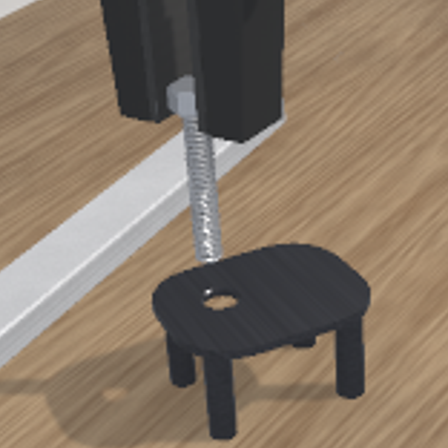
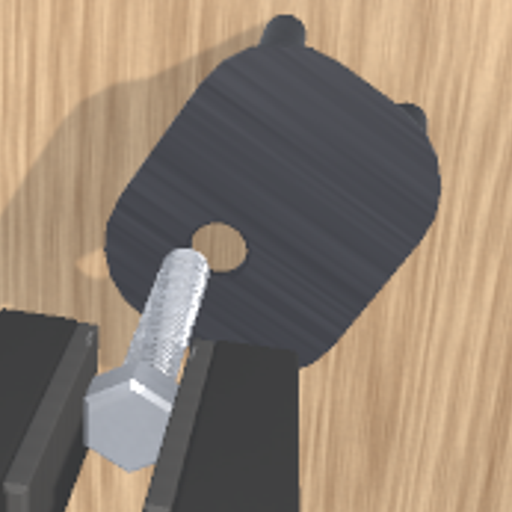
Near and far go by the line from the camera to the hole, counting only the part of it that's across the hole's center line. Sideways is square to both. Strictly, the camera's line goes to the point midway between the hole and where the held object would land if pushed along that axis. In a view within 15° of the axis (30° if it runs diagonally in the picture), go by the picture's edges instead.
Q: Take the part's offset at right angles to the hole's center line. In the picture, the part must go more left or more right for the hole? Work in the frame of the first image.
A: More right
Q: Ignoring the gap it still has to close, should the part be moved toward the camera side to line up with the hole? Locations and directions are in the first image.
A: Yes
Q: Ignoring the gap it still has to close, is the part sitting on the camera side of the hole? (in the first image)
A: No
